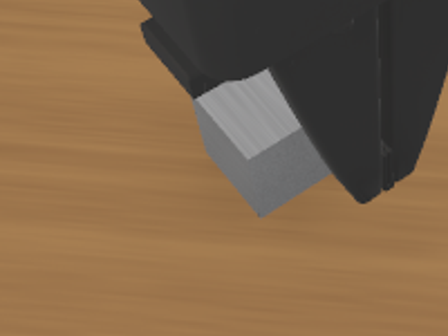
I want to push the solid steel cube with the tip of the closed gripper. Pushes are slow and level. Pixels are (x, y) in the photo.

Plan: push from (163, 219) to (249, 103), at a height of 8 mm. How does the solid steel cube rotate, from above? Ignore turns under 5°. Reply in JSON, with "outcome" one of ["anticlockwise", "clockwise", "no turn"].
{"outcome": "clockwise"}
